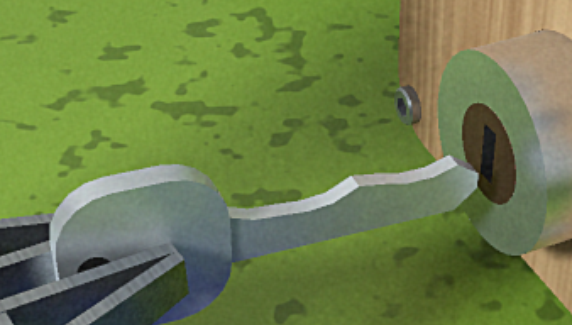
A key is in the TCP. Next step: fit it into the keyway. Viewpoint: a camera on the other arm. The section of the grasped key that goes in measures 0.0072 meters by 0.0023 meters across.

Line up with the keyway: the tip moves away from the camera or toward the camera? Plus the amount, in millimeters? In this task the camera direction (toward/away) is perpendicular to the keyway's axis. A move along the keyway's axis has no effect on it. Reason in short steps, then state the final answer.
Tip at (473, 175), keyway at (488, 153)
Gap along the axis ≈ 3.9 mm
Pushed straight in, it lands at (500, 167)
Its miss has a component of 7.6 px toward the camera
Scale that way ≈ 3.63 px/mm
Offset = 7.6 / 3.63 = 2.1 mm
=> Away, 2.1 mm
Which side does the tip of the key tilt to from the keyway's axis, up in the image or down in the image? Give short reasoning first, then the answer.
Tip at (473, 175)
50 mm back along its center line: (68, 268)
If it were straight, that would be at (75, 293)
The difference has a component of 25.8 px up in the image
At about 9.13 px/mm, that's 25.8 / 9.13 = 2.8 mm
Its rear end leans asin(2.8 / 50) = 3° that way, so its tip points down in the image
=> Down
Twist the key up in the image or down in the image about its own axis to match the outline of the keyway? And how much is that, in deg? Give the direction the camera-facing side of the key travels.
Down, 3 degrees
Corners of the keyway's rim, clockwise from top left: (485, 122), (496, 134), (491, 184), (480, 172)
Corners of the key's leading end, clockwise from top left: (469, 163), (478, 173), (476, 188), (467, 178)
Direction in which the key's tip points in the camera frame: [0.92, -0.21, 0.31]
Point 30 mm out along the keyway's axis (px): (267, 218)
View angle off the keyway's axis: 63 degrees
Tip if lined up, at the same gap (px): (461, 161)
